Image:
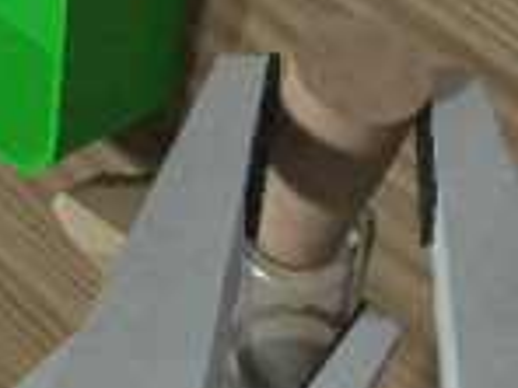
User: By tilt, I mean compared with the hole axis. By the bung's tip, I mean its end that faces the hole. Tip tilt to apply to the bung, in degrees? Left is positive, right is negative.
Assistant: -10.6°
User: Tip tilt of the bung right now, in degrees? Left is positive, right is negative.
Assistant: +10.6°
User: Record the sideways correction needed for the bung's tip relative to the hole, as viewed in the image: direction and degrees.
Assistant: Right, 10.6°
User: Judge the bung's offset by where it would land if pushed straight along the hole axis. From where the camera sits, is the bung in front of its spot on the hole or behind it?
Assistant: in front
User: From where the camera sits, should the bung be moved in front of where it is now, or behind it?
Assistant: behind
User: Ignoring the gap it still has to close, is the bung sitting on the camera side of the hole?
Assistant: Yes
